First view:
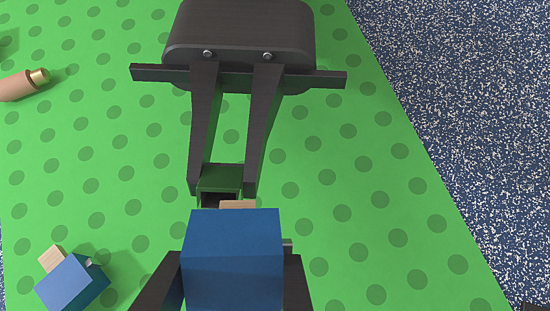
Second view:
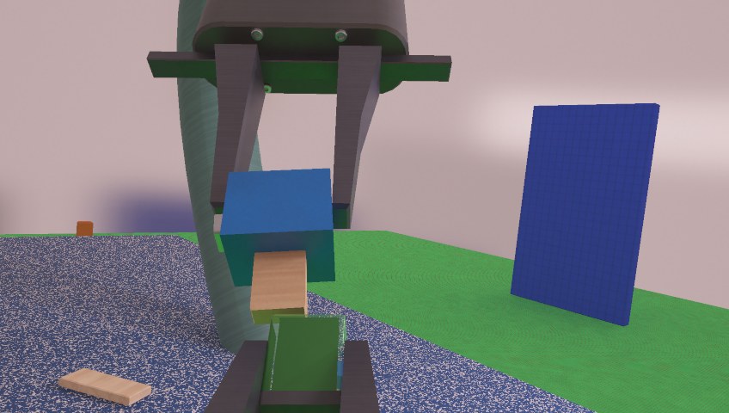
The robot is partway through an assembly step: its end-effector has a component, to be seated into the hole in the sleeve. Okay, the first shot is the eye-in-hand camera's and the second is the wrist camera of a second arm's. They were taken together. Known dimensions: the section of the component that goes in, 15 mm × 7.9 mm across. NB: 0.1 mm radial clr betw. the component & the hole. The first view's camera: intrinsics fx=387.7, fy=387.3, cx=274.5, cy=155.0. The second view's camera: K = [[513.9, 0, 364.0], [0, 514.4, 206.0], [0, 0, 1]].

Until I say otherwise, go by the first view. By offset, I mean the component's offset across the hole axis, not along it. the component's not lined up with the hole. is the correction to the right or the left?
to the left
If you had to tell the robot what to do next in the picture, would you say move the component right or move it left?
I'd say move it left.
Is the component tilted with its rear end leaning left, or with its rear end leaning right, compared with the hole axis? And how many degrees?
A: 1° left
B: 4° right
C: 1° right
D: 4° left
B
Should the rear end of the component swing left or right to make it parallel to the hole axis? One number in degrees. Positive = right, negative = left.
-4
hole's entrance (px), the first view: (218, 200)
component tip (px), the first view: (238, 207)
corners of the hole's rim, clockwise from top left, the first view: (200, 191), (235, 193), (236, 209), (201, 207)
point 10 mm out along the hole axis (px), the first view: (214, 213)
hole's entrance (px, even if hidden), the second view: (310, 326)
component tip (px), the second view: (279, 316)
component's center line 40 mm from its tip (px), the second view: (283, 210)
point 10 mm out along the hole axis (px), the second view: (312, 294)
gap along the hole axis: 3.6 mm
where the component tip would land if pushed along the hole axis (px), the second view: (277, 327)
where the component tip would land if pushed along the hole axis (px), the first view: (238, 202)
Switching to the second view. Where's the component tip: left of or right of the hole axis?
left
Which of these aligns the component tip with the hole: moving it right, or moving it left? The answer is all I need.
right
